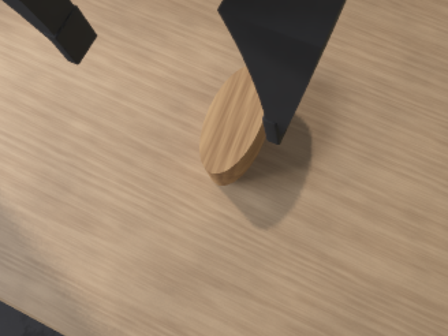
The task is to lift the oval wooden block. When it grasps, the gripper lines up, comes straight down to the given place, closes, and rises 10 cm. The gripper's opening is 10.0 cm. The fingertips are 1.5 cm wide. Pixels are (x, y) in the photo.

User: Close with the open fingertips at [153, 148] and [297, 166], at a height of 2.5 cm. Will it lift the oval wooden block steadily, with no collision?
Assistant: Yes.
